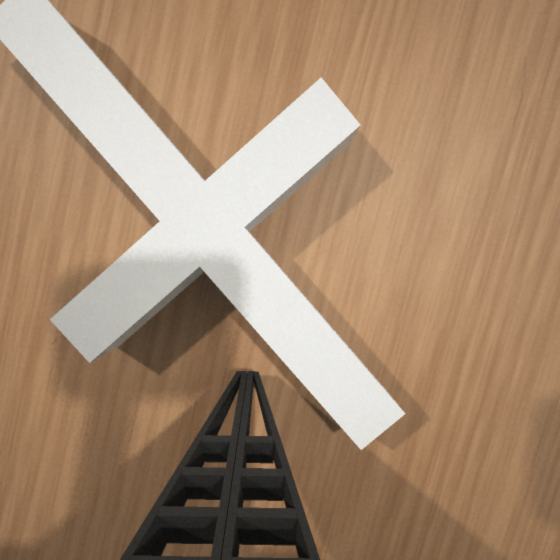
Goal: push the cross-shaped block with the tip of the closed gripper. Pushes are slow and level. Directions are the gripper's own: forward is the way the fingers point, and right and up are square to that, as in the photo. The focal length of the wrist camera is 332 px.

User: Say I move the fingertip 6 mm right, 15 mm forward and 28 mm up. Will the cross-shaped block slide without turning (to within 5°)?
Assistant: No
